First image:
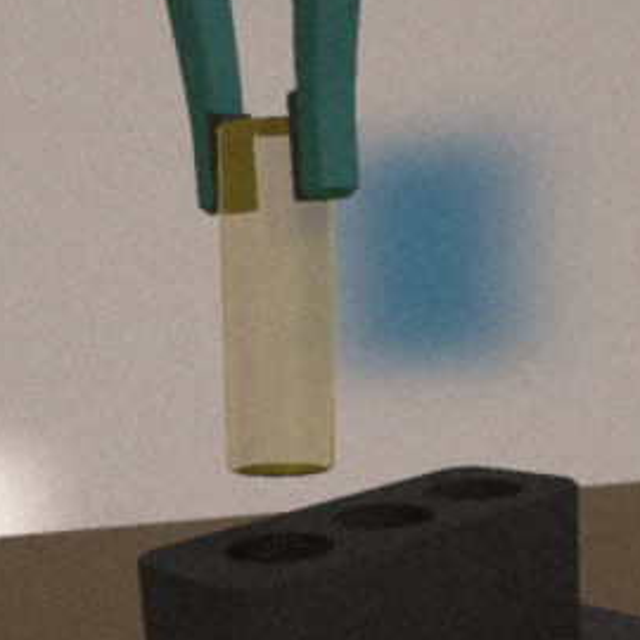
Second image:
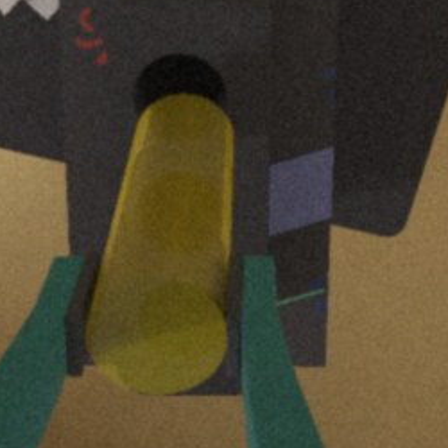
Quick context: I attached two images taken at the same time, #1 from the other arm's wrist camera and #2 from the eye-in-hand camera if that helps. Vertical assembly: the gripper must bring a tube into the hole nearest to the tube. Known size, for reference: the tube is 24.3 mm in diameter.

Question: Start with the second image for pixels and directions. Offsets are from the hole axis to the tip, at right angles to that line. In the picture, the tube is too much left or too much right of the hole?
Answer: Too much right
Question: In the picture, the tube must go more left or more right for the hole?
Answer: More left
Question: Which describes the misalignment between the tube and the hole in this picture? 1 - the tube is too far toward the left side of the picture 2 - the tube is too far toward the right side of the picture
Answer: 2
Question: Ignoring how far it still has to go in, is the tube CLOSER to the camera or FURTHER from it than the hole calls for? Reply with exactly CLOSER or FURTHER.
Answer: FURTHER
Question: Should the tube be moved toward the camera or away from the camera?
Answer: toward the camera
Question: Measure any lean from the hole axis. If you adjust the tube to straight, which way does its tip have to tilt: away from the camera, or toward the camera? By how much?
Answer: Away from the camera, 4.1 degrees
